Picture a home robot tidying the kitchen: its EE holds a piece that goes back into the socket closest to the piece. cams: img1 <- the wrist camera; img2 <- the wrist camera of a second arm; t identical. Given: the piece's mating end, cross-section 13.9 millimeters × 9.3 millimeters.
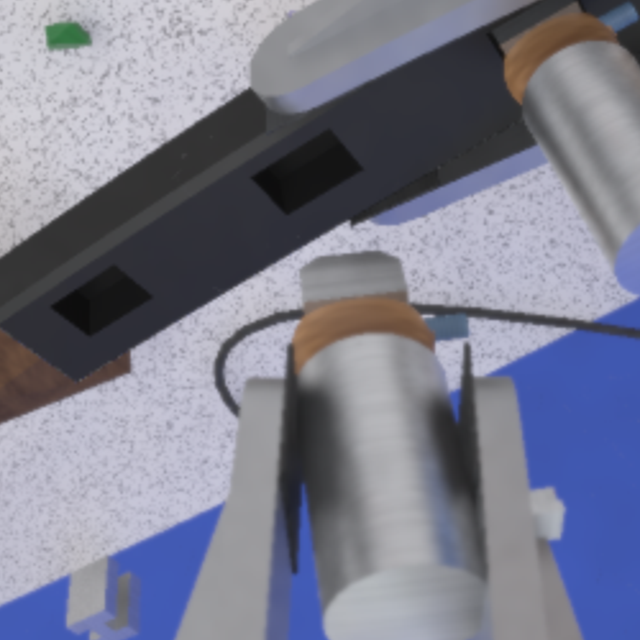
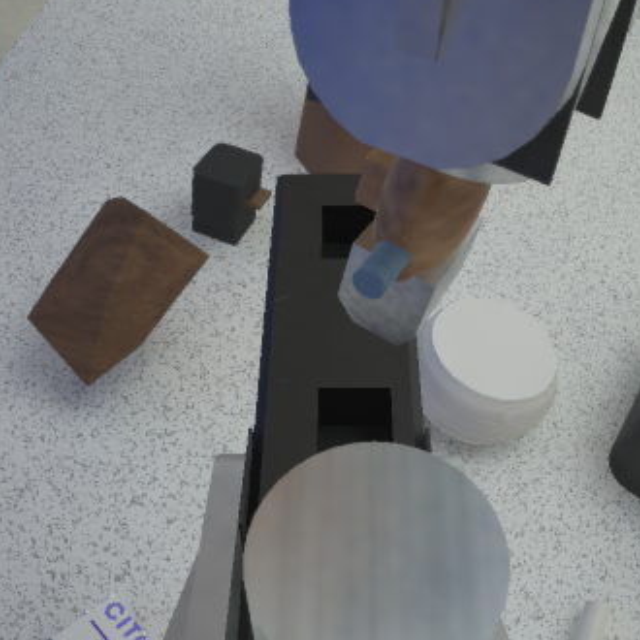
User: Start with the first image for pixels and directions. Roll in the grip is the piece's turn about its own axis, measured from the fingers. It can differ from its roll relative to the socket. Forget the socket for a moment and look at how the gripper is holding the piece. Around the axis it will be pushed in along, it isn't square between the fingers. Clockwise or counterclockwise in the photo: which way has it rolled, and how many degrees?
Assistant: counterclockwise, 2 degrees
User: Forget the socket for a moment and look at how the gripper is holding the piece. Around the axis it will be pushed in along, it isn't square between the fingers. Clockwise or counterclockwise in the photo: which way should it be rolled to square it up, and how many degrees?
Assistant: clockwise, 2 degrees
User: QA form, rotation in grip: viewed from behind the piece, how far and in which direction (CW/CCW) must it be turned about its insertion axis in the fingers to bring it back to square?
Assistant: 2° CW
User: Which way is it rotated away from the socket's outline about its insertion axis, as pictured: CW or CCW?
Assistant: CW
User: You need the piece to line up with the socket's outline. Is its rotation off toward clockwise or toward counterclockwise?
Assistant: It's off toward clockwise.
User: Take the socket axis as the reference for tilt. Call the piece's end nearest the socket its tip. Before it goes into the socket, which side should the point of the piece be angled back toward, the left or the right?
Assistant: It should be angled back toward the left.
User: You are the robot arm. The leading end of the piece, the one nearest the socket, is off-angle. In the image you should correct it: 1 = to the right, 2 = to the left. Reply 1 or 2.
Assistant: 2
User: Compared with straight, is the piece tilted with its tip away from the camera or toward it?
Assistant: It's tilted with its tip away from the camera.
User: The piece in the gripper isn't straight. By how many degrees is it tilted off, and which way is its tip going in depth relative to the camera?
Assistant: 11°, tip away from the camera
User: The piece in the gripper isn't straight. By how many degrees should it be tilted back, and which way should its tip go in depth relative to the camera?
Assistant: 11°, tip toward the camera
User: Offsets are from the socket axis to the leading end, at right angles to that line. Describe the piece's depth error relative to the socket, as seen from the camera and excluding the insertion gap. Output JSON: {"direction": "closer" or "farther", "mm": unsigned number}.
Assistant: {"direction": "closer", "mm": 4.7}
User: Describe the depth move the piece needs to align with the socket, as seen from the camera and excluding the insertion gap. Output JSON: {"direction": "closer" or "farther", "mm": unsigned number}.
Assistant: {"direction": "farther", "mm": 4.7}
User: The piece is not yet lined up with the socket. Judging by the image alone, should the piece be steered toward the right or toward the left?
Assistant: Toward the left
